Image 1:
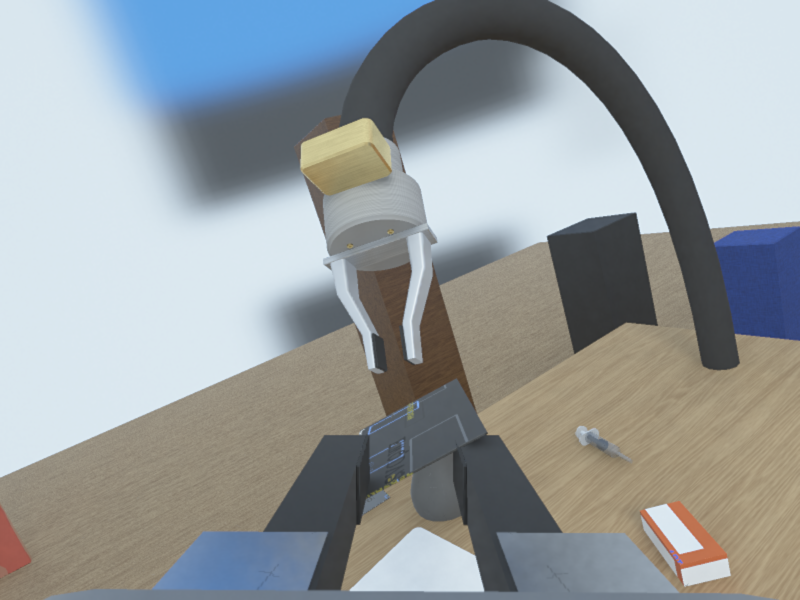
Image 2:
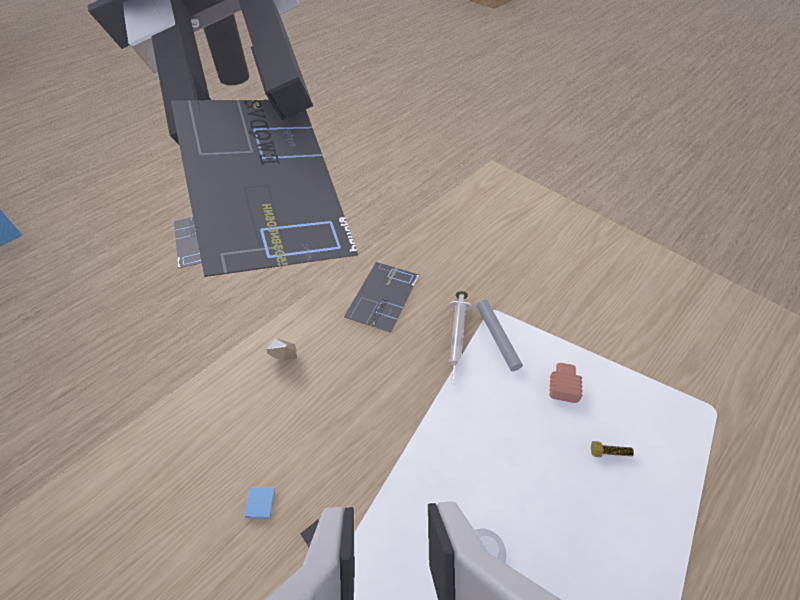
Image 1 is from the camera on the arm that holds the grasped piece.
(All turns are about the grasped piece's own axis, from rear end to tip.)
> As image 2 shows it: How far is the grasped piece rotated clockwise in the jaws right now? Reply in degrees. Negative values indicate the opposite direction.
+28

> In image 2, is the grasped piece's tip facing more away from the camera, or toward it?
toward

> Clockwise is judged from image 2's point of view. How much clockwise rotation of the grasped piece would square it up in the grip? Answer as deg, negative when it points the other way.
-28

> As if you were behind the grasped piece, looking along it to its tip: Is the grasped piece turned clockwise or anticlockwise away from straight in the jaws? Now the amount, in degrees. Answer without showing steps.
anticlockwise, 28°
